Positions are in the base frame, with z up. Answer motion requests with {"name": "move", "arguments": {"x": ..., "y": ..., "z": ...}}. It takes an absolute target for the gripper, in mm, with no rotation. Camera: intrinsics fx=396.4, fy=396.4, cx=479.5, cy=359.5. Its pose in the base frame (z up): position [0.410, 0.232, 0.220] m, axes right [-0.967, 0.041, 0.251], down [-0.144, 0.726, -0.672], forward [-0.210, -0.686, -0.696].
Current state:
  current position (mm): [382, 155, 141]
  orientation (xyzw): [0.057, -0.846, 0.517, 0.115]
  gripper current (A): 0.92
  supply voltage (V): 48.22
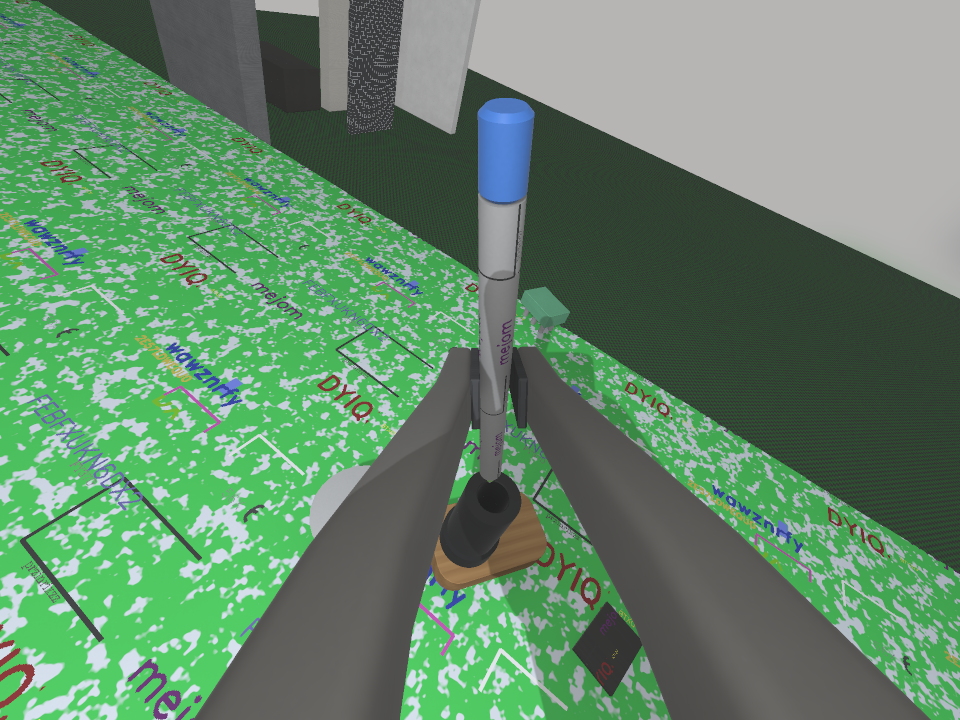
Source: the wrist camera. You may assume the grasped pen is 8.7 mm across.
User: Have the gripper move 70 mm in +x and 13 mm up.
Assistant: {"name": "move", "arguments": {"x": 452, "y": 155, "z": 154}}

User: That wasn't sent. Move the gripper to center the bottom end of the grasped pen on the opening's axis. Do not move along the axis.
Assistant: {"name": "move", "arguments": {"x": 379, "y": 158, "z": 141}}
